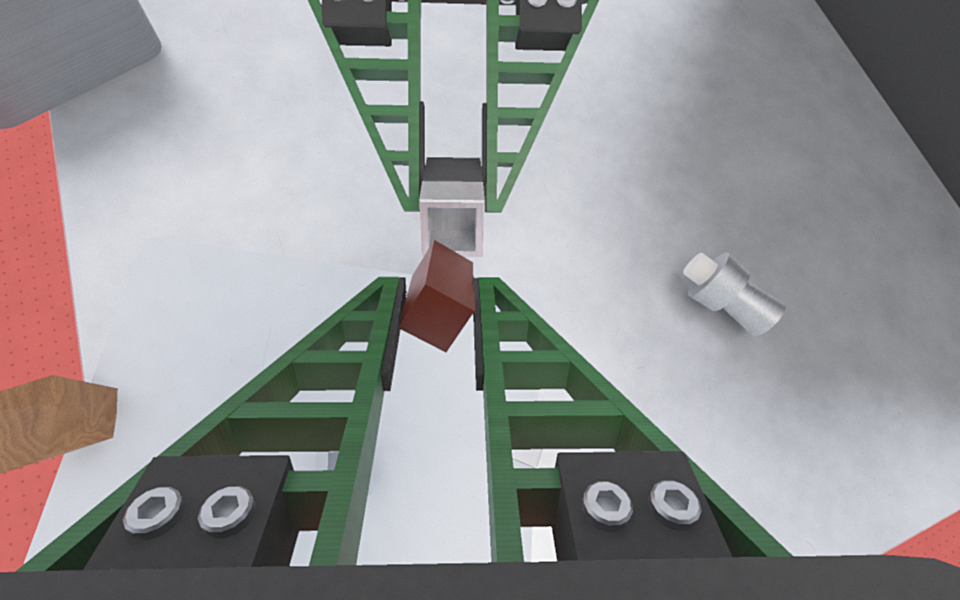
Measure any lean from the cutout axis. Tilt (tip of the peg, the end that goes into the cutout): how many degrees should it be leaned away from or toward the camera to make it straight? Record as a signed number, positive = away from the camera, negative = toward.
-10.1°

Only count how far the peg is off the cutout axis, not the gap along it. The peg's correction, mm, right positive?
2 mm

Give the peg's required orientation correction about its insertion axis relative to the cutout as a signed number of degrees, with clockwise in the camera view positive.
-30.7°

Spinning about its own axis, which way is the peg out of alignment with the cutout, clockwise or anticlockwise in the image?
It's out clockwise.

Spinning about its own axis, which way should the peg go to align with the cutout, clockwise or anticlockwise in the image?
It should go anticlockwise.

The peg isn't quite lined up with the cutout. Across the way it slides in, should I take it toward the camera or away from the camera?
toward

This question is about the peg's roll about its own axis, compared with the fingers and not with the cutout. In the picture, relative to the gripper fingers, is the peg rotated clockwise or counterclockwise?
It's rotated clockwise.

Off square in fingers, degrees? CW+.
+30.8°

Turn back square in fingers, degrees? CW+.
-30.8°
